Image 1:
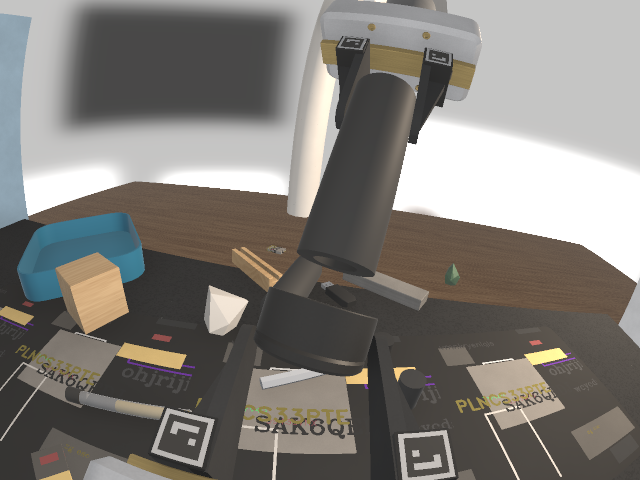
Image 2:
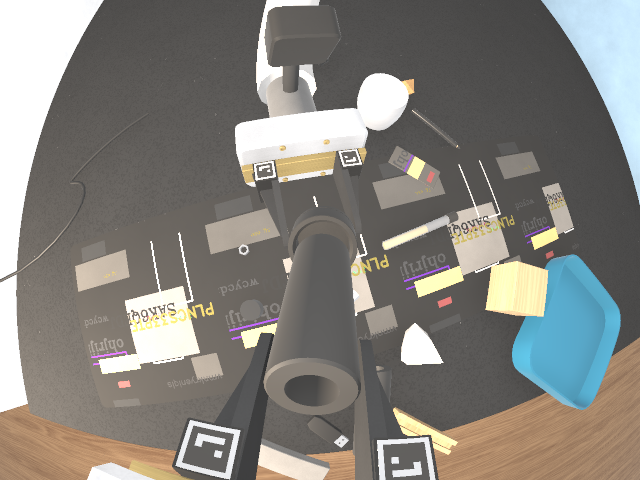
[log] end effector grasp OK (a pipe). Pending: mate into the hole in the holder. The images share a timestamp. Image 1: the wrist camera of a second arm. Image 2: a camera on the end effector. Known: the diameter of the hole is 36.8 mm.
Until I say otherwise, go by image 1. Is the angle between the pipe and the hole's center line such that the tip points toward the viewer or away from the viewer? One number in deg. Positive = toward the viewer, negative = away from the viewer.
2.4
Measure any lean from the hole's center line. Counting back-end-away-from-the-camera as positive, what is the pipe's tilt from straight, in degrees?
2.4 degrees
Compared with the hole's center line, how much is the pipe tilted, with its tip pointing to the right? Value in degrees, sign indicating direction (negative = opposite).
-0.6
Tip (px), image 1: (335, 264)
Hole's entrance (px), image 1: (323, 303)
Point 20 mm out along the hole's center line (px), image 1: (337, 257)
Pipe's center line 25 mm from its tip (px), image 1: (351, 210)
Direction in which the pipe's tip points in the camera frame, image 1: [-0.30, 0.92, -0.23]
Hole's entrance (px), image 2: (322, 248)
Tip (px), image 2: (322, 259)
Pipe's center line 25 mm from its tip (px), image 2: (320, 280)
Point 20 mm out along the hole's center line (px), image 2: (321, 262)
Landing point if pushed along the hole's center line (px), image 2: (322, 247)
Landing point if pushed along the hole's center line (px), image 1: (323, 303)
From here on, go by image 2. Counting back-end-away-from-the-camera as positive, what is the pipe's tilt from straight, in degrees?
2.4 degrees
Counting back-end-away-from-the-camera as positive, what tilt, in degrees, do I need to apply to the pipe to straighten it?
-2.4 degrees
